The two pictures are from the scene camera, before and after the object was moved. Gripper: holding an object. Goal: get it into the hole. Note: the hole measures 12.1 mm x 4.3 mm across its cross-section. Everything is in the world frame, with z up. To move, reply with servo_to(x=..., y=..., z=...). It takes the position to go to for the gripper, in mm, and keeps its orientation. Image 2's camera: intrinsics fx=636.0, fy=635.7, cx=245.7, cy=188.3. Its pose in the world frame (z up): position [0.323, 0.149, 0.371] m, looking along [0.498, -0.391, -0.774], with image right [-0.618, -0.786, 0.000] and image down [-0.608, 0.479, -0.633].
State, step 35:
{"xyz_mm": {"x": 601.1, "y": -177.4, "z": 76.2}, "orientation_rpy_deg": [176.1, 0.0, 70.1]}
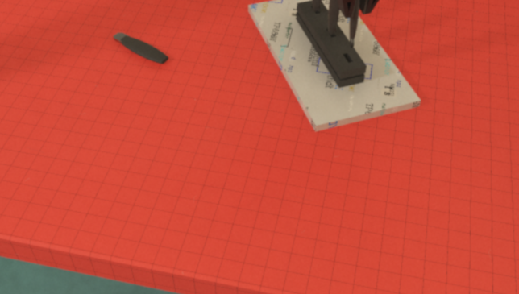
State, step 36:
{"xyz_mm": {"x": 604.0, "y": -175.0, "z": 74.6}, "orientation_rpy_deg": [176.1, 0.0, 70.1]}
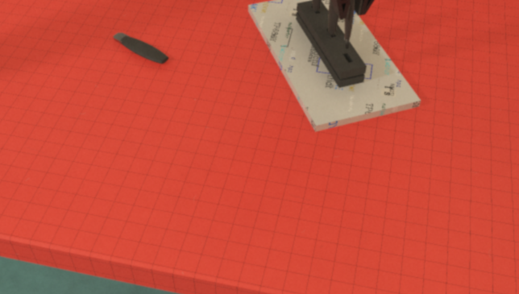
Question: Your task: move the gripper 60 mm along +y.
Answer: servo_to(x=604.0, y=-115.0, z=74.6)
